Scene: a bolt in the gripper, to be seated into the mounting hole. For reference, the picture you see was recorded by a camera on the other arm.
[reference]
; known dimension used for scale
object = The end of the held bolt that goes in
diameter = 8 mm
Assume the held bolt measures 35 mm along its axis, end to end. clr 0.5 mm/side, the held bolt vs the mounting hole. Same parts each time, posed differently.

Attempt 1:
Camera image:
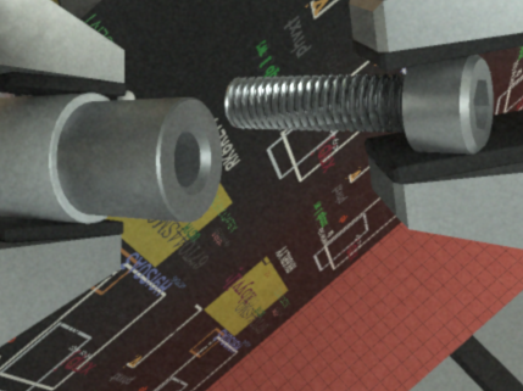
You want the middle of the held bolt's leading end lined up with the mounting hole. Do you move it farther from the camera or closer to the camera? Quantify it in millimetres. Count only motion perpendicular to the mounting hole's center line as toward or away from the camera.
farther, 0.5 mm
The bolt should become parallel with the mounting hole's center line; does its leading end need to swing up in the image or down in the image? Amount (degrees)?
down, 2°

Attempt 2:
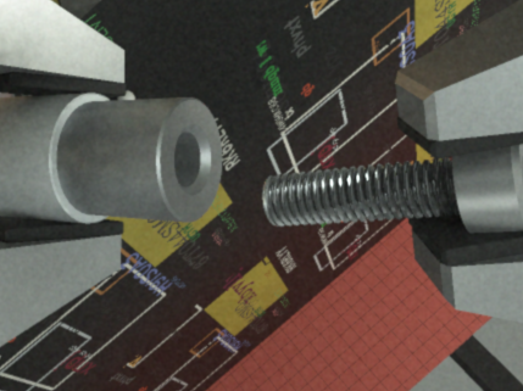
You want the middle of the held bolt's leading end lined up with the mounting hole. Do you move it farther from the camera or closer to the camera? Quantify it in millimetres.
closer, 3.0 mm
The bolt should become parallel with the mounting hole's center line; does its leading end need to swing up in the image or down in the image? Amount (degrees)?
up, 7°
